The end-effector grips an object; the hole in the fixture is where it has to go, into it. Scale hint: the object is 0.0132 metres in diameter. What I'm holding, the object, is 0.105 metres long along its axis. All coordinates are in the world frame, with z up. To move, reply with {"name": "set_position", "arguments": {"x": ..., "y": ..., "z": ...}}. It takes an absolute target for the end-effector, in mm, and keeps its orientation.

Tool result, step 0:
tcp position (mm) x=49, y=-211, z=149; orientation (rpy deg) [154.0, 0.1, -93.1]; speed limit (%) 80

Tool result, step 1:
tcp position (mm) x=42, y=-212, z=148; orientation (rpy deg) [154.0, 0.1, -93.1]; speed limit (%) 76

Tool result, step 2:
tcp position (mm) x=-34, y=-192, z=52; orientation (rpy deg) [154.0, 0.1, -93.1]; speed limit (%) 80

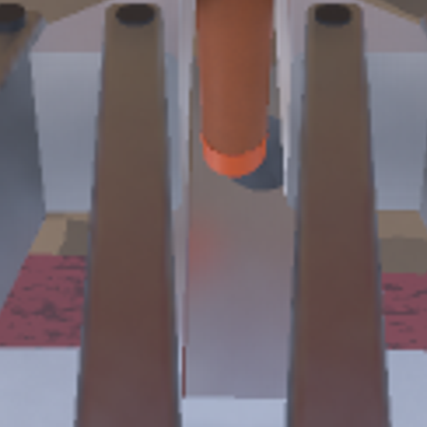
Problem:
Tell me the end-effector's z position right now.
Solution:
52 mm

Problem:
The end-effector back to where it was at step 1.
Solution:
{"name": "set_position", "arguments": {"x": 42, "y": -212, "z": 148}}

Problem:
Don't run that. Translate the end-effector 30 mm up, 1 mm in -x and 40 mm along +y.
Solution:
{"name": "set_position", "arguments": {"x": -35, "y": -152, "z": 82}}
